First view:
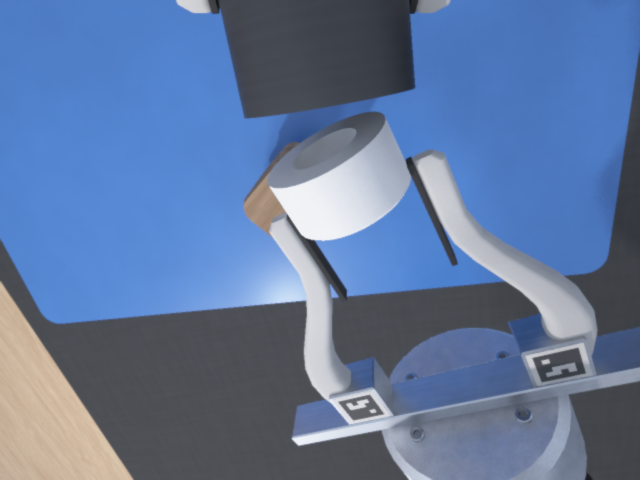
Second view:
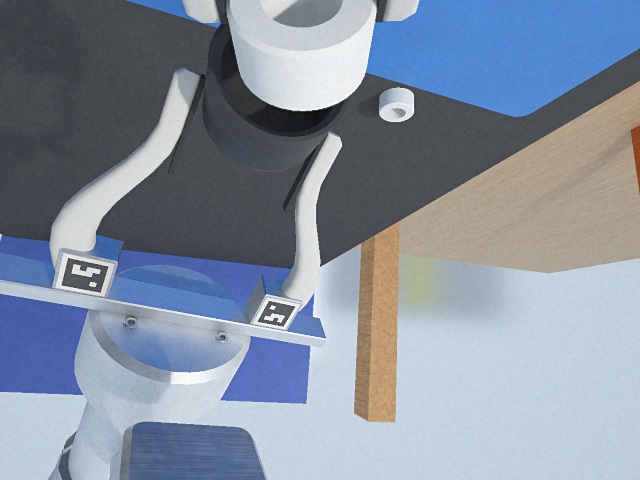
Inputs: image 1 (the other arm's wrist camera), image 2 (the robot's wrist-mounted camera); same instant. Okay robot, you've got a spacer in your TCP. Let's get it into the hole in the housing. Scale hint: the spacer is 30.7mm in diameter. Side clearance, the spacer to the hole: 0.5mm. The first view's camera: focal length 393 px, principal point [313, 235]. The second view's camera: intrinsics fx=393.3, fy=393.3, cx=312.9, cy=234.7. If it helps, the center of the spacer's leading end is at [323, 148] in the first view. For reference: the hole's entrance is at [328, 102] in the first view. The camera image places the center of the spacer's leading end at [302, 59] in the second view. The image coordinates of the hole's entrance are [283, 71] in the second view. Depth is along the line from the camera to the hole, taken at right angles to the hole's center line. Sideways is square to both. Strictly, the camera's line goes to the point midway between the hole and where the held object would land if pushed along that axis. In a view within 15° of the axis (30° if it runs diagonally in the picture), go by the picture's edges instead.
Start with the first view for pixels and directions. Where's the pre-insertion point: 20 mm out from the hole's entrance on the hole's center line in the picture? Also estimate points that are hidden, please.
[340, 188]

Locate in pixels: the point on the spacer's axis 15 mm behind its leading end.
[352, 199]

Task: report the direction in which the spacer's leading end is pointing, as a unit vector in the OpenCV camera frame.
[-0.49, -0.75, -0.45]

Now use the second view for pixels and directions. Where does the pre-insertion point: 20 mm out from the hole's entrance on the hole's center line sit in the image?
[306, 20]

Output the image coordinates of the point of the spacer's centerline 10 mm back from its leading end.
[302, 22]

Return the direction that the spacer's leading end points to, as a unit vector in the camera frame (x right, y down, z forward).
[-0.01, 0.38, 0.93]

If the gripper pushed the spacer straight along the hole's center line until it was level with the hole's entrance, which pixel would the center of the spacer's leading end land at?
[292, 80]

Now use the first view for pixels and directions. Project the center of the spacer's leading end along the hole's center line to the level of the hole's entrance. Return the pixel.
[316, 104]

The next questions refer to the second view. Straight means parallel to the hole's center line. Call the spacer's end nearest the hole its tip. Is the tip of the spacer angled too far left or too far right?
Too far right

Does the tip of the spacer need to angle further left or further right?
Further left

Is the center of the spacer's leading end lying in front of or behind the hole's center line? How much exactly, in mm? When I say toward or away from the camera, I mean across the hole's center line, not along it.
in front, 1.0 mm

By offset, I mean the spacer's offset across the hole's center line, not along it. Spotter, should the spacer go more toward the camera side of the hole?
No

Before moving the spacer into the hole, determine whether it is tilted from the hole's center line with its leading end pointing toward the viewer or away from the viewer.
toward

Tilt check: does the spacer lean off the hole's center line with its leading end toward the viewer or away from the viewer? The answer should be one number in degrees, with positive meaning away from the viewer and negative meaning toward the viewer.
-6

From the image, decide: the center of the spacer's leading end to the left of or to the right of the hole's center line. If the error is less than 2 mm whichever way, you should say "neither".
right
